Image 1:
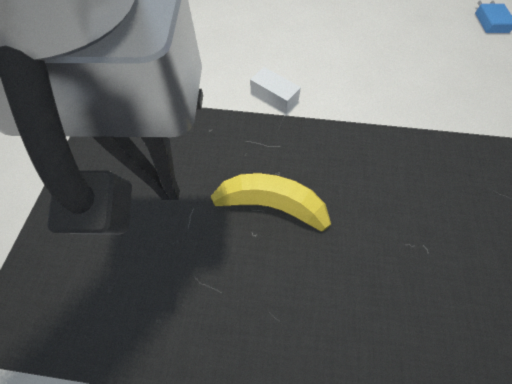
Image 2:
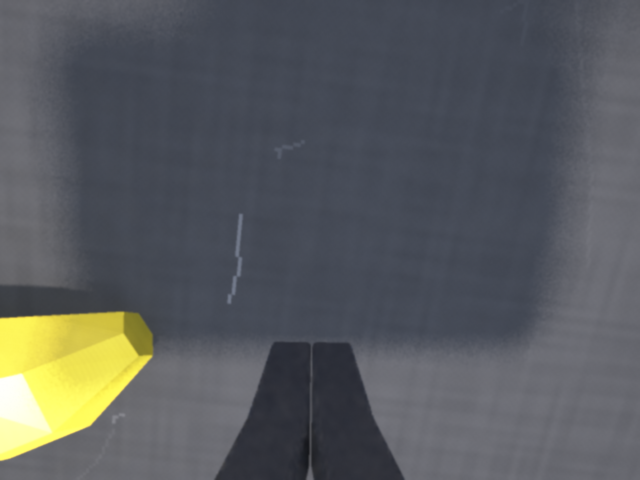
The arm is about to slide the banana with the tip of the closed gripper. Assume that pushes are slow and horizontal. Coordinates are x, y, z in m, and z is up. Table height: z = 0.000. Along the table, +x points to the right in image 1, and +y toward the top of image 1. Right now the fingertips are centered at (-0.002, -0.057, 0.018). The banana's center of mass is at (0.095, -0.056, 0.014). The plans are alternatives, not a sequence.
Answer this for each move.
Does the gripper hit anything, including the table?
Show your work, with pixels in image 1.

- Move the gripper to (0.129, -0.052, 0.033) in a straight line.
Path of the gripper's tip: (170, 194) to (311, 182)
Height above the table: 0.018 m to 0.033 m
After 0.043 m, a finger hits the banana at (224, 186).
Answer: Yes

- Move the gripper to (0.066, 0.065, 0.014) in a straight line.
Path of the gripper's tip: (170, 194) to (244, 100)
Height above the table: 0.018 m to 0.014 m
Nothing is in the way.
Answer: No

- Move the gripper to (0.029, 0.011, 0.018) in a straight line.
Path of the gripper's tip: (170, 194) to (208, 136)
Height above the table: 0.018 m to 0.018 m
Nothing is in the way.
Answer: No

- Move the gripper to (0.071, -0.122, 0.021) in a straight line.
Path of the gripper's tip: (170, 194) to (246, 262)
Height above the table: 0.018 m to 0.021 m
Nothing is in the way.
Answer: No
